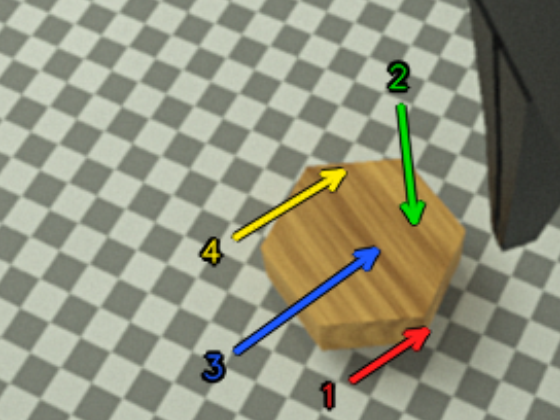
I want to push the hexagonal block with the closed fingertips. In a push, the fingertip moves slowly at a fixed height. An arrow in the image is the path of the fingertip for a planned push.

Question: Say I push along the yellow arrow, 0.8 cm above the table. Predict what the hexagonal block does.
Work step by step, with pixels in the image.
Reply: The push goes from (236, 237) to (341, 172).
In the image, it goes mostly right.
The center of mass is at (363, 253). Projected to the push's height, it's at (363, 259).
The push's line passes above the center of mass.
Pushing right, above the center of mass, turns it clockwise.
Answer: It slides, and turns clockwise by about 20° (seen from above).
